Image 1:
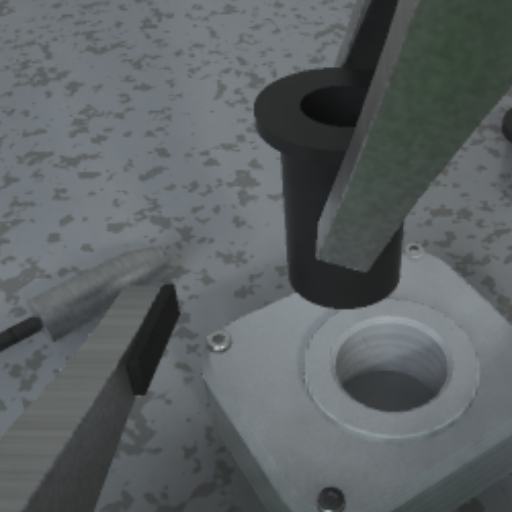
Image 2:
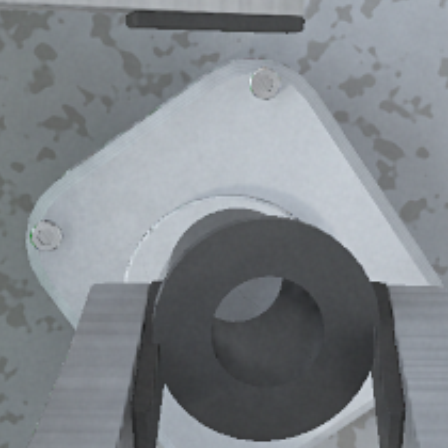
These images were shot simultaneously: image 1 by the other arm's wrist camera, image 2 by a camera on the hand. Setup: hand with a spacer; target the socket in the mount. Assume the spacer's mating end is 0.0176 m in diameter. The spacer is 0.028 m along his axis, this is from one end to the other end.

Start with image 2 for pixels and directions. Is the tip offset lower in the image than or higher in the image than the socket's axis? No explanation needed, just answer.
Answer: higher

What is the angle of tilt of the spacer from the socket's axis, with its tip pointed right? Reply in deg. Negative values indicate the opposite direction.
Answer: -5

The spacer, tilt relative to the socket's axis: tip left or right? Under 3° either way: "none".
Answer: left
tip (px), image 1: [344, 271]
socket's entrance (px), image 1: [391, 361]
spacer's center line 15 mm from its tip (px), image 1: [344, 190]
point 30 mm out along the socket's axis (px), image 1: [400, 234]
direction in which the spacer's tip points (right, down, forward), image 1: [-0.04, 0.75, 0.66]
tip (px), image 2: [236, 276]
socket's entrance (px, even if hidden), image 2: [229, 302]
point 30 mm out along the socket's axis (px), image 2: [235, 358]
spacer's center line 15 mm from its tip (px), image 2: [251, 303]
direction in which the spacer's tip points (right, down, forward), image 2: [-0.13, -0.22, 0.97]
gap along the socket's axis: 21.7 mm
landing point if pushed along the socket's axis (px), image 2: [232, 246]
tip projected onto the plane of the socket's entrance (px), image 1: [344, 358]
